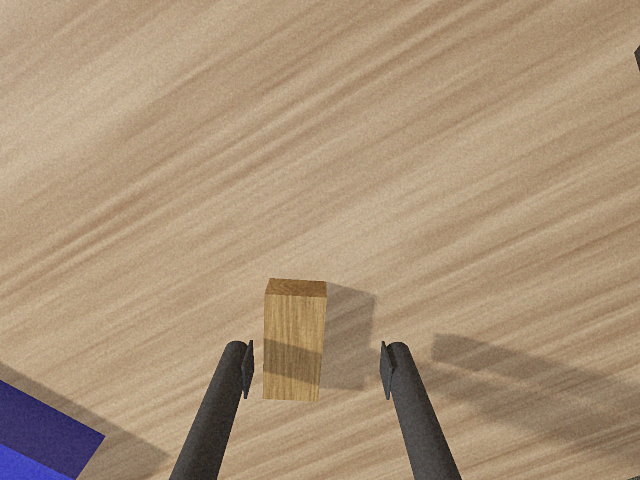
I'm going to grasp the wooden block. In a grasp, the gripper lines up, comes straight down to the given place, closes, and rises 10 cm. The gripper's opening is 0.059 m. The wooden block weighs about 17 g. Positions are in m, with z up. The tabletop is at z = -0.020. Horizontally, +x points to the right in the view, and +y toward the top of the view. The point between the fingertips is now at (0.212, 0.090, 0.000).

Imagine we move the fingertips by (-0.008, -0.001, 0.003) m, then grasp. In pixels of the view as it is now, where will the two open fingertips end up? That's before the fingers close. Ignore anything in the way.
(234, 361) and (363, 362)

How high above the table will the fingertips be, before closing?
0.023 m

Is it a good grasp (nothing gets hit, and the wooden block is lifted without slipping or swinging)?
No

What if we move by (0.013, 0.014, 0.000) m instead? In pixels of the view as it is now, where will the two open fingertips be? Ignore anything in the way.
(280, 328) and (410, 329)

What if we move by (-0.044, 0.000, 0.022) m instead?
(134, 391) and (281, 392)

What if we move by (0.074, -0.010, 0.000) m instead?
(410, 372) and (534, 373)

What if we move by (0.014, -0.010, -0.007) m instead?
(285, 361) and (404, 362)
